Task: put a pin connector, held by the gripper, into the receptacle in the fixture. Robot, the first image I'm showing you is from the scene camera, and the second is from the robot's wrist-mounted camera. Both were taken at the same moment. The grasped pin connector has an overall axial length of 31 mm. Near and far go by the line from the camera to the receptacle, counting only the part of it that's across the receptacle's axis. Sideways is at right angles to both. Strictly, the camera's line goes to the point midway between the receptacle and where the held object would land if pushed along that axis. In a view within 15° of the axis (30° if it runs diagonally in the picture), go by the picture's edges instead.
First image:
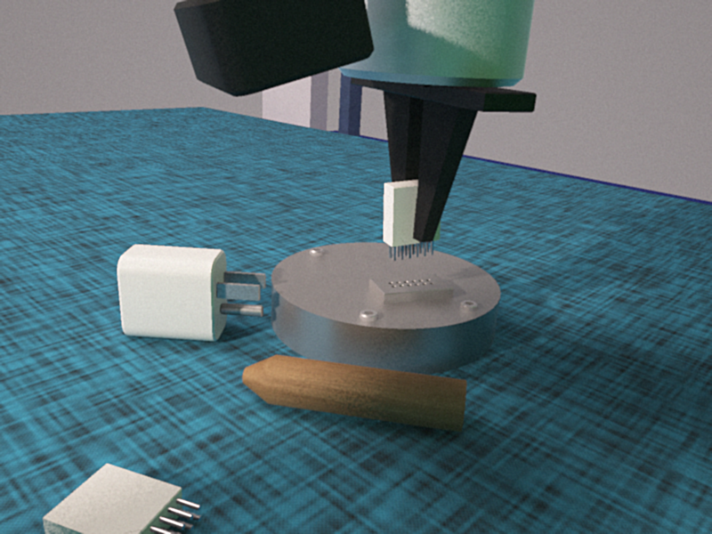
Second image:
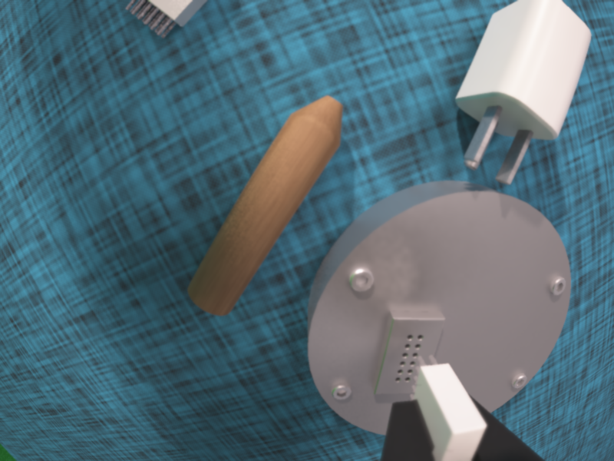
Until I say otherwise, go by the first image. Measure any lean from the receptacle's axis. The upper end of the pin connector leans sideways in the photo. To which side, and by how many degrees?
Left, 3°

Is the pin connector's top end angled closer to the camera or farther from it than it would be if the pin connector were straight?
It's angled closer to the camera.

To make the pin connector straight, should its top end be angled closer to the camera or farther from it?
It should be angled farther from the camera.

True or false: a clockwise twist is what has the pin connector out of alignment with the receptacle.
False

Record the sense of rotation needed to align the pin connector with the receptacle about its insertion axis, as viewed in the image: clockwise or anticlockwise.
clockwise

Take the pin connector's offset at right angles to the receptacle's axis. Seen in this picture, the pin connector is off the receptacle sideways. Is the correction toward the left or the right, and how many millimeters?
Toward the right, 1 mm
